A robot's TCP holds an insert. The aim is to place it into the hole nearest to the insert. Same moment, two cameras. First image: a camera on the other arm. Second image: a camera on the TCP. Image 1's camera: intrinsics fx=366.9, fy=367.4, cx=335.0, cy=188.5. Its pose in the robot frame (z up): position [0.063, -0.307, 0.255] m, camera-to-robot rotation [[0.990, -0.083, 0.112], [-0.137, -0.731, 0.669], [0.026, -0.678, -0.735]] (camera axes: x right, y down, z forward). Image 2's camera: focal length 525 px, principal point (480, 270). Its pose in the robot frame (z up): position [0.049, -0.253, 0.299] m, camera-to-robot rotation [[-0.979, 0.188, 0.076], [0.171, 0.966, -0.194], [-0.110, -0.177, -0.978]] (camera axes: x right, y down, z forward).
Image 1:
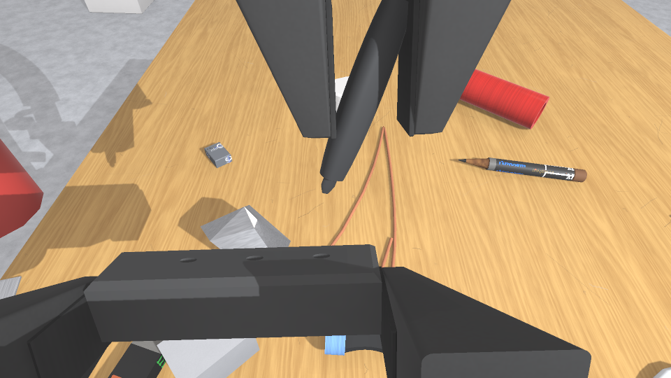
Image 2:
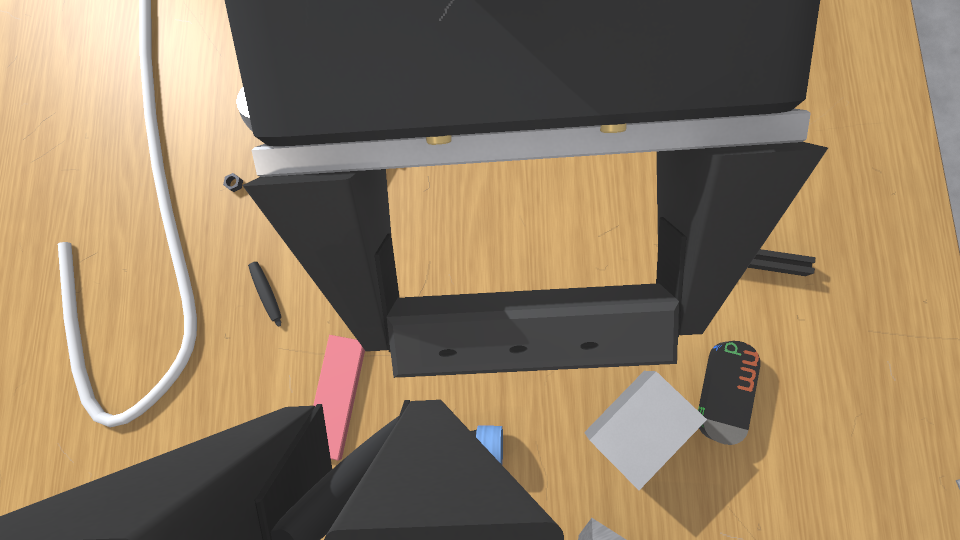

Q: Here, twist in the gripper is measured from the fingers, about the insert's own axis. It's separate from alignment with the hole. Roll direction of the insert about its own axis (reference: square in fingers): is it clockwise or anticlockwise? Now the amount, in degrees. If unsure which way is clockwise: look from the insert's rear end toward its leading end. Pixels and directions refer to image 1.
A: 25.4° anticlockwise
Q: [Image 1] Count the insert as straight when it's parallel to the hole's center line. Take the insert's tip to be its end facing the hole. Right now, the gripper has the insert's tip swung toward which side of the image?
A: Left
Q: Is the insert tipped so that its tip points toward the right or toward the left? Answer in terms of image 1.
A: Its tip points toward the left.
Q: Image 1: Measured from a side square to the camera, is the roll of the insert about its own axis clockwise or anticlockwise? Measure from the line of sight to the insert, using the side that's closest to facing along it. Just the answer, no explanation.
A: Anticlockwise
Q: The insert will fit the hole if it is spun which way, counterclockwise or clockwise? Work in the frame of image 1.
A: clockwise
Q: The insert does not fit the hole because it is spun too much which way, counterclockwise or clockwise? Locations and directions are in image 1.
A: counterclockwise
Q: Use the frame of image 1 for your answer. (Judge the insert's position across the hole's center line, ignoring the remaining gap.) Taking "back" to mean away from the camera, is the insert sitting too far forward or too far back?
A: too far back
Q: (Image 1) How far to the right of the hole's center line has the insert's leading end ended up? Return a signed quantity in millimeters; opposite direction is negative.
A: 1.7
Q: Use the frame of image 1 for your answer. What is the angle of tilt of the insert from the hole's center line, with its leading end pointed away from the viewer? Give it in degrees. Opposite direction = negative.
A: 4.4
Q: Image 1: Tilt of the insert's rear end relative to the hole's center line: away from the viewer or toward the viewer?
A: Toward
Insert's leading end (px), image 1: (325, 192)
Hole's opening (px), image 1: (321, 255)
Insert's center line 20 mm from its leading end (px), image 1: (355, 113)
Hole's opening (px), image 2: (447, 353)
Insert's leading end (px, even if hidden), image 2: (436, 402)
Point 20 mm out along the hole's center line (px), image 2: (439, 395)
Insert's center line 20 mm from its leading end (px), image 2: (380, 454)
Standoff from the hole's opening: 14.3 mm
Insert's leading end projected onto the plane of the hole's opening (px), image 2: (443, 371)
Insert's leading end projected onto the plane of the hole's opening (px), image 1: (327, 245)
